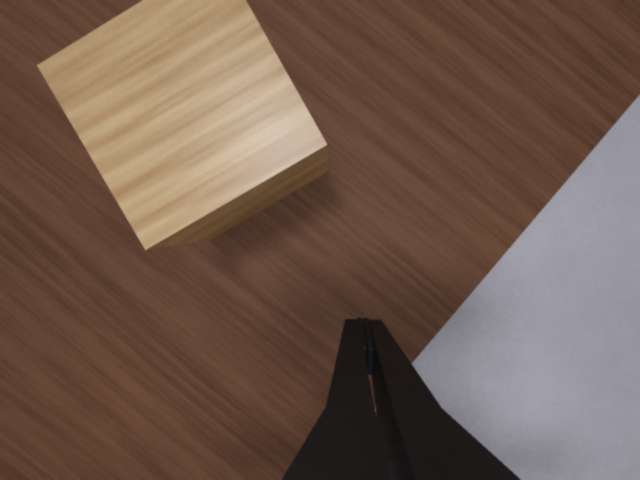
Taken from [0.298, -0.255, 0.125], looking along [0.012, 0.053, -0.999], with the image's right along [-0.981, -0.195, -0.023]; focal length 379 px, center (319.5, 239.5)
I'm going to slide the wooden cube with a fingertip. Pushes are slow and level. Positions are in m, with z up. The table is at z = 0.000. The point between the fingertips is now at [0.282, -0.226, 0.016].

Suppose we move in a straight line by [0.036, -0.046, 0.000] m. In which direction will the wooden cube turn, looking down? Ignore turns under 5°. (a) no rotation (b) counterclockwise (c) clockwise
b

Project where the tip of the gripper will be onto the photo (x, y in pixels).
[270, 148]

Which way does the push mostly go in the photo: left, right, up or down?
up

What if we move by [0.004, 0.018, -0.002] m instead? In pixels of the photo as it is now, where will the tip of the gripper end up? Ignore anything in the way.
[338, 382]

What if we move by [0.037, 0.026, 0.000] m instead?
[220, 389]

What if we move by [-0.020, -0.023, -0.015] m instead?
[433, 259]

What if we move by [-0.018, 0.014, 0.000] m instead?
[412, 386]
